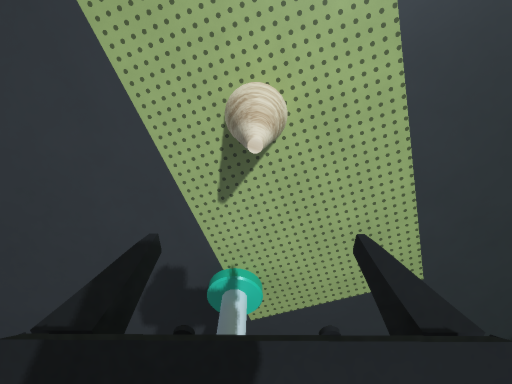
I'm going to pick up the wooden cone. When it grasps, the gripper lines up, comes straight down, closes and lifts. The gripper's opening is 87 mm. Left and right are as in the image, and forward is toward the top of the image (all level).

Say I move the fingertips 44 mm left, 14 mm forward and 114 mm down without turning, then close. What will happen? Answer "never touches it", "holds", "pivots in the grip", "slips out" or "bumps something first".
bumps something first

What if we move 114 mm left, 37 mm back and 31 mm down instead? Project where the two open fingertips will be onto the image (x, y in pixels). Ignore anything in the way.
[4, 257] and [143, 258]

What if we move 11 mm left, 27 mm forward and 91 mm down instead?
[181, 133] and [302, 133]
